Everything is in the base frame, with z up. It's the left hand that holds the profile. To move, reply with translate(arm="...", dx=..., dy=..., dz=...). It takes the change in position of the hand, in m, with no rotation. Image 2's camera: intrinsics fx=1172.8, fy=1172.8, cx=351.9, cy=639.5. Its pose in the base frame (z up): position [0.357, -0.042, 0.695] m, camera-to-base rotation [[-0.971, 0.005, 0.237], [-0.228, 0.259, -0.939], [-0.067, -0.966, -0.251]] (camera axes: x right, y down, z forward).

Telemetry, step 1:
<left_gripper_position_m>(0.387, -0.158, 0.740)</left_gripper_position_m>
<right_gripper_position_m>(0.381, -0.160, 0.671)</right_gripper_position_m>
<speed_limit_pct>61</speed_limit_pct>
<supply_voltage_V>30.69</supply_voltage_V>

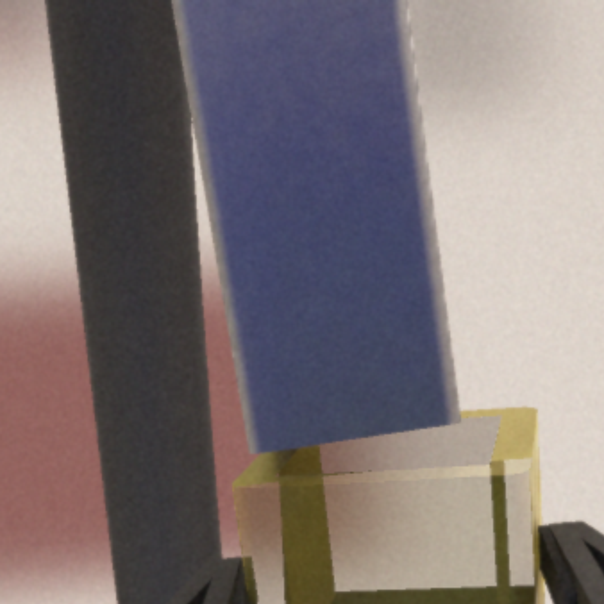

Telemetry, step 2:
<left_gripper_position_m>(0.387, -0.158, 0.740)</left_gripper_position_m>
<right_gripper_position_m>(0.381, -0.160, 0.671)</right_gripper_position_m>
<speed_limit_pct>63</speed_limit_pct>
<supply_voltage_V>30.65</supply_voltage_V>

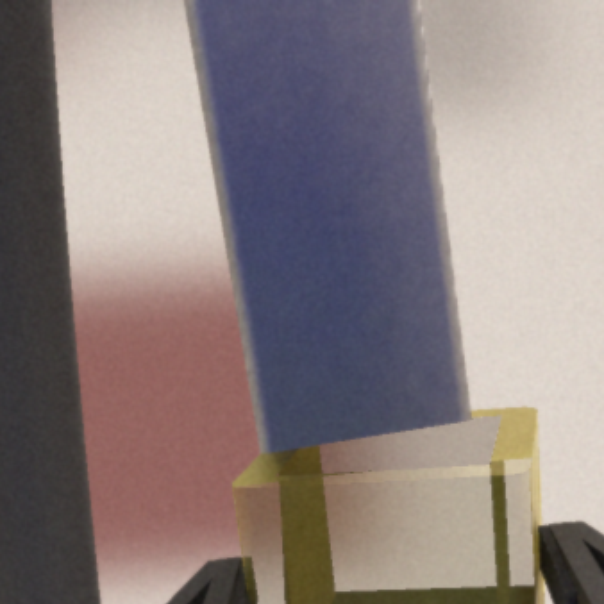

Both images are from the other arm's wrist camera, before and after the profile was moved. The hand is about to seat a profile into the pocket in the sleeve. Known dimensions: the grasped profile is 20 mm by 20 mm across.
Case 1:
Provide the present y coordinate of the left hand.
-0.158
